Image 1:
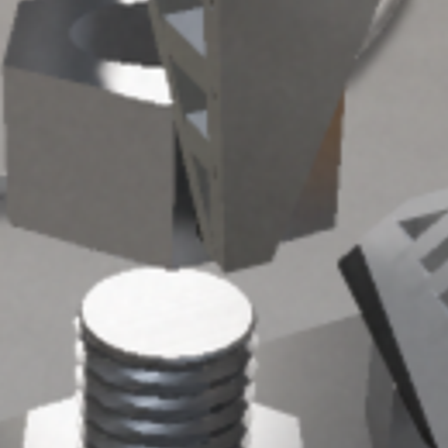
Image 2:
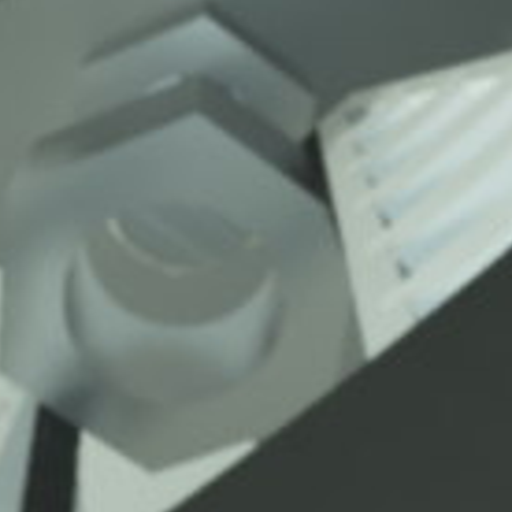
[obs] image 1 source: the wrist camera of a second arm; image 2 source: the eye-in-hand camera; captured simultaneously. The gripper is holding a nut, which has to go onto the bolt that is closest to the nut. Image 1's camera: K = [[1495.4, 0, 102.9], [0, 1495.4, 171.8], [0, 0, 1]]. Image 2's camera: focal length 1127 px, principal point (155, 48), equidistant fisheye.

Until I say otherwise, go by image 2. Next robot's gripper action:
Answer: It's lined up and straight, so push it straight on.
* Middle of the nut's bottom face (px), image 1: (170, 186)
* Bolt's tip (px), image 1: (167, 309)
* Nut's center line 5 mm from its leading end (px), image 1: (171, 142)
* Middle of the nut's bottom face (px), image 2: (180, 240)
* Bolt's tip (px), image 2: (184, 196)
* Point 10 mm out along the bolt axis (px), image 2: (181, 225)
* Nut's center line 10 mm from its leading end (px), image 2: (176, 277)
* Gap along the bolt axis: 14.8 mm
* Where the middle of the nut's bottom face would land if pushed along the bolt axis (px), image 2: (184, 197)
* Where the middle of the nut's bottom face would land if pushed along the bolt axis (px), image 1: (167, 309)
